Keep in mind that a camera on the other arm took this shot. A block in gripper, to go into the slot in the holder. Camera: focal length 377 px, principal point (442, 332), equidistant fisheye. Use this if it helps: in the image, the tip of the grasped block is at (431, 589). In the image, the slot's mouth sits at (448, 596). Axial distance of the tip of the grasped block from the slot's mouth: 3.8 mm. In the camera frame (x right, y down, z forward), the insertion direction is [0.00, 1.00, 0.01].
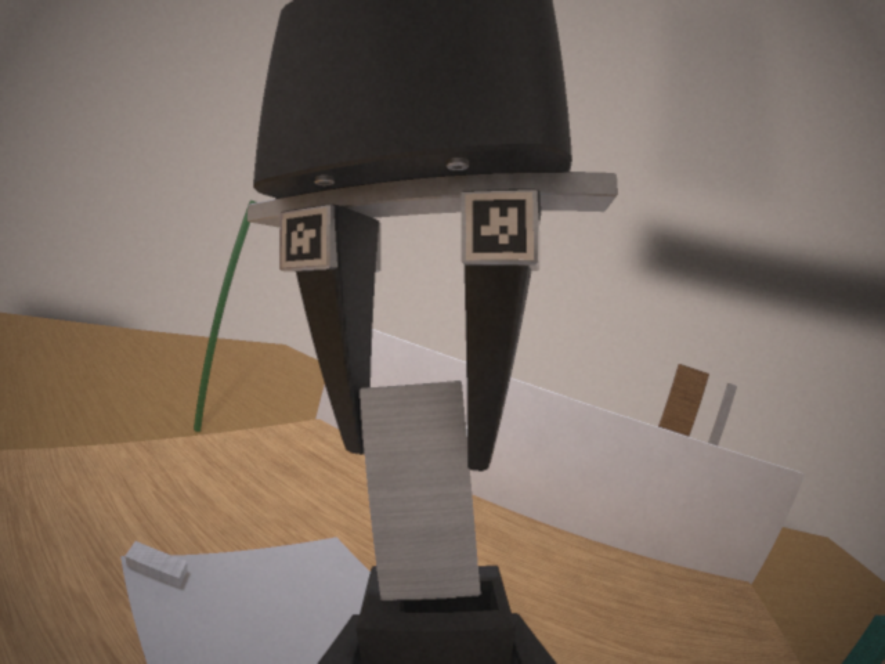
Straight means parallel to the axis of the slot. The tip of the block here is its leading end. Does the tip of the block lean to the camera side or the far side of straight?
It leans to the camera side, by 14°.

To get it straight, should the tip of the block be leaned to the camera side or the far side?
Lean it 14° to the far side.

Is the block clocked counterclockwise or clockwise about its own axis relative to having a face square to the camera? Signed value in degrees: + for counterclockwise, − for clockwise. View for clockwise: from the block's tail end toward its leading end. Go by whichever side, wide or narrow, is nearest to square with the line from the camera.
-5

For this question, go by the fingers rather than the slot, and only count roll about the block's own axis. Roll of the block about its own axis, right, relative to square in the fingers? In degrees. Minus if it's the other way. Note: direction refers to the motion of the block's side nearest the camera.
14

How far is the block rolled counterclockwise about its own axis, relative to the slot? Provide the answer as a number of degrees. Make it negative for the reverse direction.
-2

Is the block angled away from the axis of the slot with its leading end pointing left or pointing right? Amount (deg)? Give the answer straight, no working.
5° right

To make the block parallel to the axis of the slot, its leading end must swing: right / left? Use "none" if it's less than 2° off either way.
Left
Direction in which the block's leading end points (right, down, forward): [0.09, 0.97, -0.23]
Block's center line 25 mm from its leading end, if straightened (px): (430, 525)
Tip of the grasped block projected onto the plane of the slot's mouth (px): (431, 597)
